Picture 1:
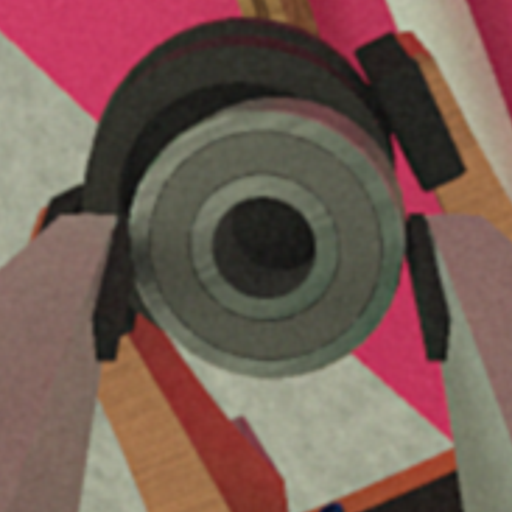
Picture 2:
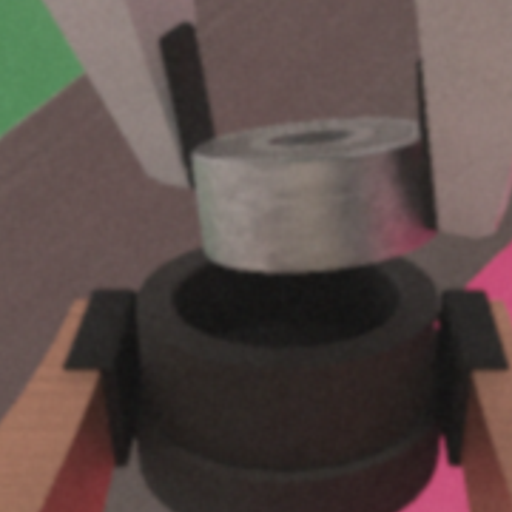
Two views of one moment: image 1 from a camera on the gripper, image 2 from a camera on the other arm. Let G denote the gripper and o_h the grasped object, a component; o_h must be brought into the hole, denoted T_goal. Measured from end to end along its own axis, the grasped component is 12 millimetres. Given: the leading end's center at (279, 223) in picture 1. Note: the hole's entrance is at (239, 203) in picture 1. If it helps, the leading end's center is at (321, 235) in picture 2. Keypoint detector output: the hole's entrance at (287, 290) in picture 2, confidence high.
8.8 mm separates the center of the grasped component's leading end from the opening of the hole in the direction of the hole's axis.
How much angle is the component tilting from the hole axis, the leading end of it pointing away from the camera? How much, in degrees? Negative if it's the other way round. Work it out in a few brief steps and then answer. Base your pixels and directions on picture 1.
Leading end at (279, 223)
10 mm back along its center line: (266, 243)
If it were straight, that would be at (280, 249)
The difference has a component of 5.6 px nearer to the camera
At about 8.92 px/mm, that's 5.6 / 8.92 = 0.6 mm
Its rear end leans asin(0.6 / 10) = 3° that way, so its leading end points further from the camera
Answer: 3
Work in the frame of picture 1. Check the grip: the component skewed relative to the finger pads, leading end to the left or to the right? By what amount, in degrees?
8 degrees right
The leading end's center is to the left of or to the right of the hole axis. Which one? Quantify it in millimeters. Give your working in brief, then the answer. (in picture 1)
Leading end at (279, 223), hole at (239, 203)
Gap along the axis ≈ 8.8 mm
Pushed straight in, it lands at (278, 204)
Its miss has a component of 39.3 px to the right
Scale that way ≈ 8.07 px/mm
Offset = 39.3 / 8.07 = 4.9 mm
Answer: 4.9 mm right
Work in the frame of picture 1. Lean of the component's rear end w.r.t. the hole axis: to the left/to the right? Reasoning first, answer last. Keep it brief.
Leading end at (279, 223)
10 mm back along its center line: (266, 243)
If it were straight, that would be at (280, 249)
The difference has a component of 13.5 px to the left
At about 9.36 px/mm, that's 13.5 / 9.36 = 1.4 mm
Its rear end leans asin(1.4 / 10) = 8° that way, so its leading end points to the right
Answer: Left
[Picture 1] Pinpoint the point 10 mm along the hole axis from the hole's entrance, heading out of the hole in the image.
(237, 226)
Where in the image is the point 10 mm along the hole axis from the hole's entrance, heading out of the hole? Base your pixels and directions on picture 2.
(286, 219)
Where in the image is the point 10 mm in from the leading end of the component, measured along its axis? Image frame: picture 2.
(313, 156)
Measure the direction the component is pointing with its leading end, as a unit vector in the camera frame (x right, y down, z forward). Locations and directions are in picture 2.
[0.10, 0.96, 0.25]
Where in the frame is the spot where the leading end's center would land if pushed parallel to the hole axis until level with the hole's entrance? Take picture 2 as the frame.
(320, 297)
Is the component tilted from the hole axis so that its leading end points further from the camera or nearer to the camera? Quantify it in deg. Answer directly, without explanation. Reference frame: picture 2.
7 degrees nearer
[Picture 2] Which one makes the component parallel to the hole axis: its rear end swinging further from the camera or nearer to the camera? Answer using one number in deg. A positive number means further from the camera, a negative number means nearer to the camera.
-7
